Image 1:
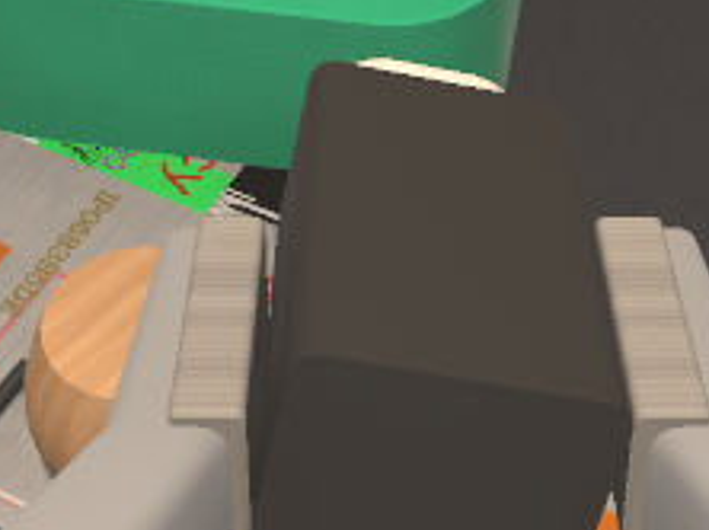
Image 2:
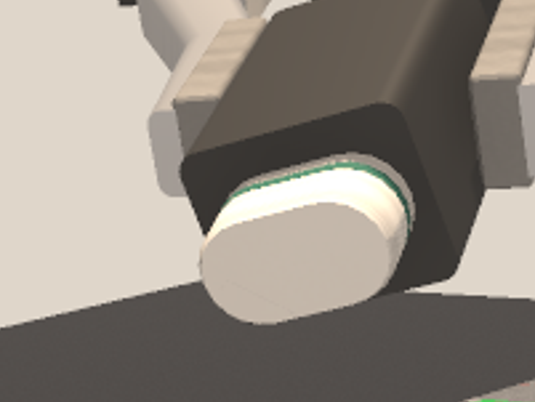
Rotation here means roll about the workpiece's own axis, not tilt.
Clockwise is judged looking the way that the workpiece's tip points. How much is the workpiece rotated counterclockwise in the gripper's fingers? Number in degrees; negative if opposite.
-12
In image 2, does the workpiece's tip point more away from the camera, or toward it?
Toward
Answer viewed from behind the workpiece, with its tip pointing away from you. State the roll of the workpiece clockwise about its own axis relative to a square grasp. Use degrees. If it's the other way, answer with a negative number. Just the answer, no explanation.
12
